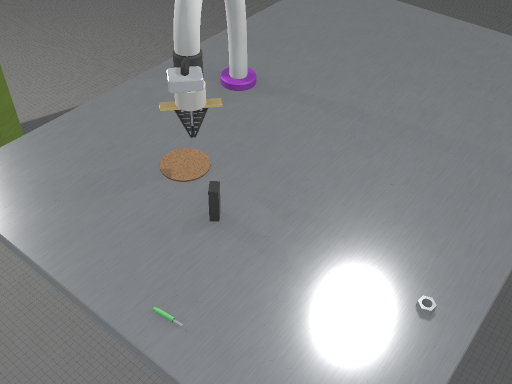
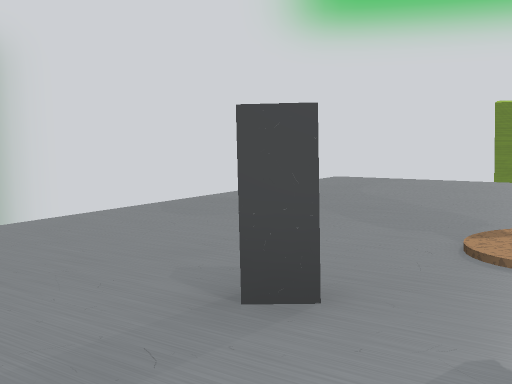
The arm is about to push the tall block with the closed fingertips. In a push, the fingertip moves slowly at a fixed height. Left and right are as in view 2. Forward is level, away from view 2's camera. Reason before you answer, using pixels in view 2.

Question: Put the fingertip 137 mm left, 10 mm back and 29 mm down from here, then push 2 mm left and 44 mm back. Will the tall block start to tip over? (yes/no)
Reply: Center of mass: (279, 202)
Path: (278, 162) to (277, 170)
The push is 49 mm up, and the edge of the base is 9 mm past the center of mass.
Tipping takes table friction over about 0.2, and most tables have more.
Answer: yes
